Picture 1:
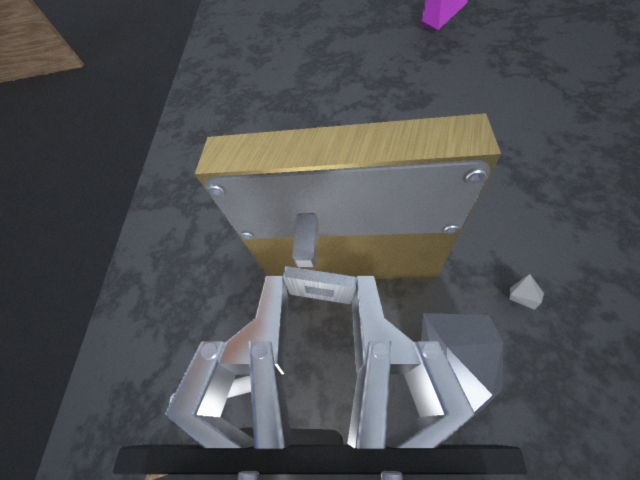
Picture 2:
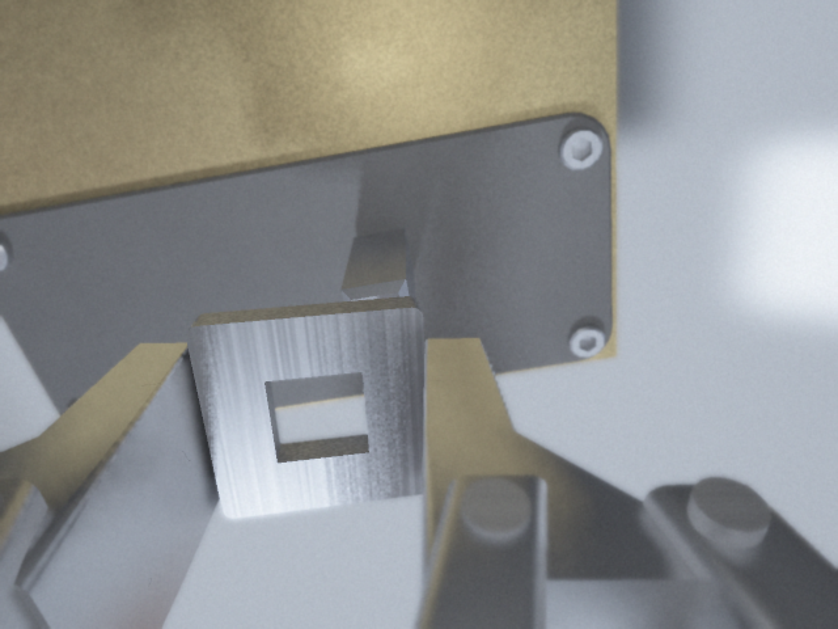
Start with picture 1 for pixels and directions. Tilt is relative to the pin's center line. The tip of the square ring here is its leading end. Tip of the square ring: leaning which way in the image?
Right
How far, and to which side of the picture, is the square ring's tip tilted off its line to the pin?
7° to the right
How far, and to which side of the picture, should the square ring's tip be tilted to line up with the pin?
7° to the left
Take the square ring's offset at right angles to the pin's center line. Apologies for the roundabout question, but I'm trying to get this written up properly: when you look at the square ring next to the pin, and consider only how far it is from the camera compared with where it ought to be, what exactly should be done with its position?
Move it farther from the camera
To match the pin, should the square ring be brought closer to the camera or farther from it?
Farther
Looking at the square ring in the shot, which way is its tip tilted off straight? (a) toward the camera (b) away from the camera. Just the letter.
a
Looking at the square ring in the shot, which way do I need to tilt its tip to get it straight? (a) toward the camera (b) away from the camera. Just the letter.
b
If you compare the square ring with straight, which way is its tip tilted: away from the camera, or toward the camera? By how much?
Toward the camera, 6 degrees
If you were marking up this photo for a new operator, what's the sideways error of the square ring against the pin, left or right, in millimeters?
Right, 7.1 mm
